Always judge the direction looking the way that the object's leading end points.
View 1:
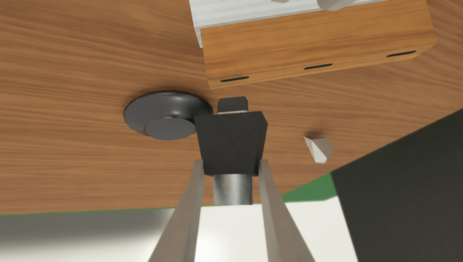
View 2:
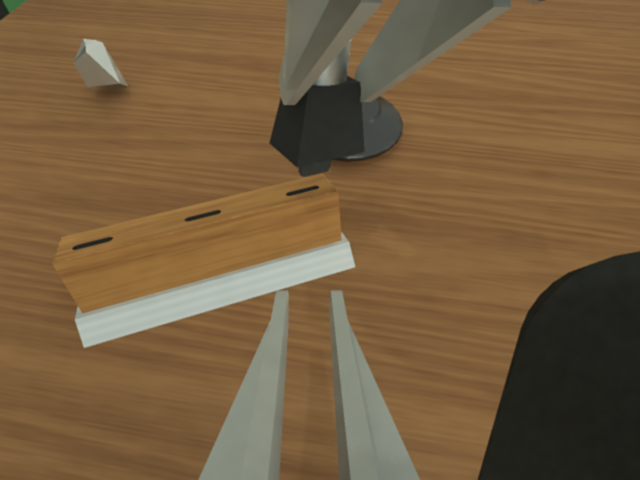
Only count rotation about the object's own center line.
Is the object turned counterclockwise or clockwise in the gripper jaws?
counterclockwise
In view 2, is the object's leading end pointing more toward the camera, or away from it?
away
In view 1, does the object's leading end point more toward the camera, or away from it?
away
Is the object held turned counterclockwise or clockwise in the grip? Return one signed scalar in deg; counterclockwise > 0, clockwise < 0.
15
